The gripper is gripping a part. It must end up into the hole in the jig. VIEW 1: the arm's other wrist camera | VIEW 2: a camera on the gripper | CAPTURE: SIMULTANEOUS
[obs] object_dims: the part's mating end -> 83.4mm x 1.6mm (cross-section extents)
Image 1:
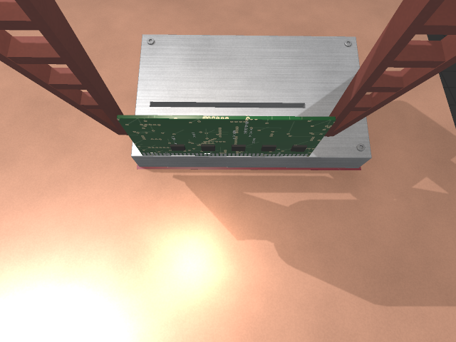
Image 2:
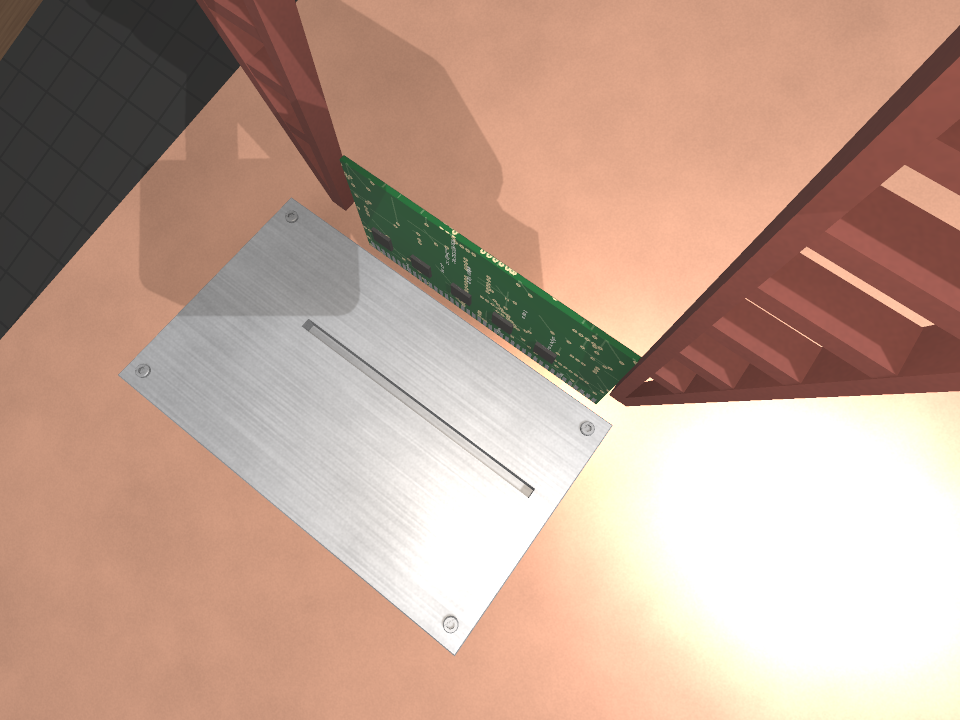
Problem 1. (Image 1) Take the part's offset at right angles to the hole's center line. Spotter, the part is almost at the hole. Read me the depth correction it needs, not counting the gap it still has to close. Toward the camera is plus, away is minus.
-31.1 mm
